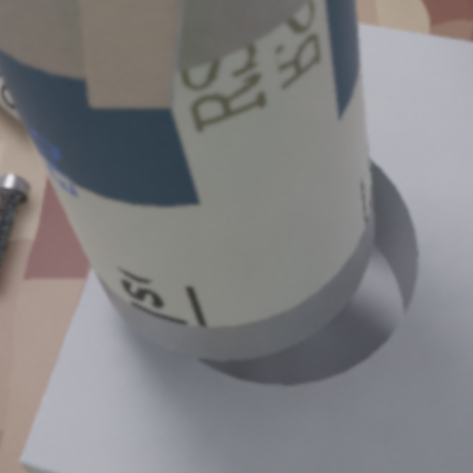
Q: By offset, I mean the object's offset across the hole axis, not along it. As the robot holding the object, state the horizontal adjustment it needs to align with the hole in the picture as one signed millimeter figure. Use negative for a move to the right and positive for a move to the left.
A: -8.4 mm

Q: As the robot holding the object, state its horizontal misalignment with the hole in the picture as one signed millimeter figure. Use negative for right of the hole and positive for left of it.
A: +8.4 mm

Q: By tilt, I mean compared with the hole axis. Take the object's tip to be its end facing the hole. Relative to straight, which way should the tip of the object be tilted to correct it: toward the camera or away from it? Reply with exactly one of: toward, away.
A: away

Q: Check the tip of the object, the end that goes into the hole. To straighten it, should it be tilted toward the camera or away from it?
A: Away from it

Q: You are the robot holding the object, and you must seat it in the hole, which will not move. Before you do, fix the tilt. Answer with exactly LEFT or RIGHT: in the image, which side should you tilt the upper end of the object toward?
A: RIGHT

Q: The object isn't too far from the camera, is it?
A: No, it isn't.

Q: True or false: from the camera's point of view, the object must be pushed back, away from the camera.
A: True
